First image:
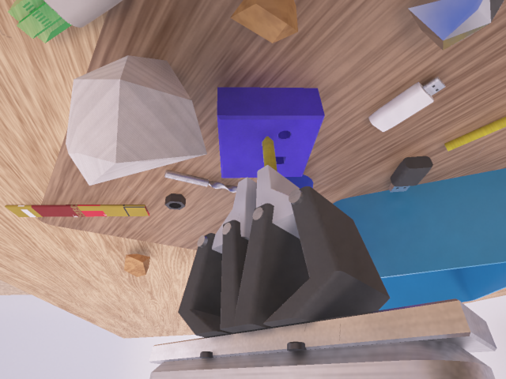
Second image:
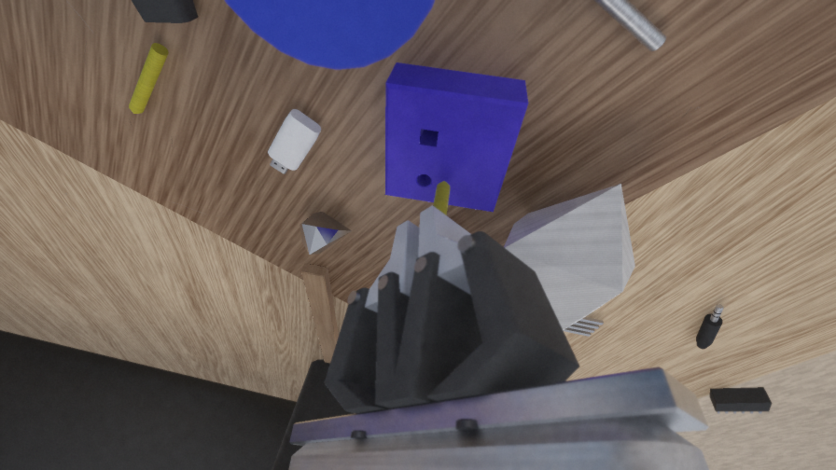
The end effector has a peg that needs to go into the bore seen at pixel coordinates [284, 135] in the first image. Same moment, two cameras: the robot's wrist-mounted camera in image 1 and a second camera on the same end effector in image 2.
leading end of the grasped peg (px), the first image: (267, 137)
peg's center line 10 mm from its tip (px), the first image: (269, 154)
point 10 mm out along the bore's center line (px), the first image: (287, 152)
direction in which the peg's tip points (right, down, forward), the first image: [-0.06, -0.86, 0.51]
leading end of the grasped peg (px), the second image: (444, 182)
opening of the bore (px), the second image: (424, 181)
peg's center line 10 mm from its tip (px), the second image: (441, 198)
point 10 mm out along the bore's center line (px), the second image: (420, 197)
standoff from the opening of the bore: 0.1 mm
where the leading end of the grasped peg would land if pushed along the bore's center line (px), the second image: (444, 182)
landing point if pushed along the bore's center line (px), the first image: (267, 137)
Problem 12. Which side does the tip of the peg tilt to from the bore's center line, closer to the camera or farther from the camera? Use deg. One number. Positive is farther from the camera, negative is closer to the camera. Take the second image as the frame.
0
